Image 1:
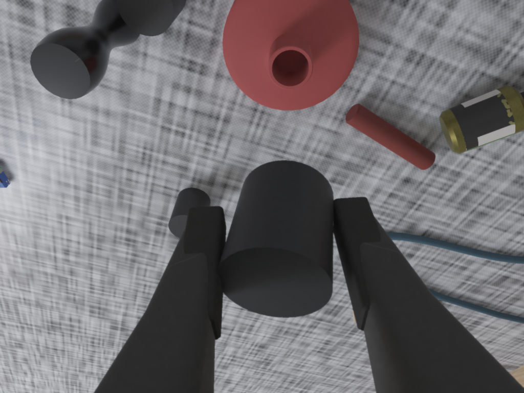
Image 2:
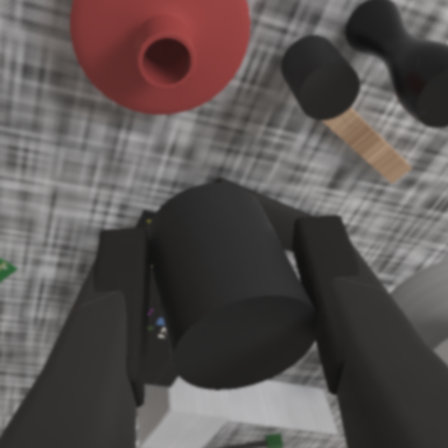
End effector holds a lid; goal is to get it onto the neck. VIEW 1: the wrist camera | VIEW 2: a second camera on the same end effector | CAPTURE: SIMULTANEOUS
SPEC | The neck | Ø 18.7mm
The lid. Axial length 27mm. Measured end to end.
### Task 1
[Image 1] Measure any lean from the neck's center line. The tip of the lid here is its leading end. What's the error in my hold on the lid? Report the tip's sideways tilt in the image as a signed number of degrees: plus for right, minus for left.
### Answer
5.8°
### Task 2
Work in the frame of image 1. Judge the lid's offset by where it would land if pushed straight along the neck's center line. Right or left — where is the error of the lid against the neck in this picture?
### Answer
Left
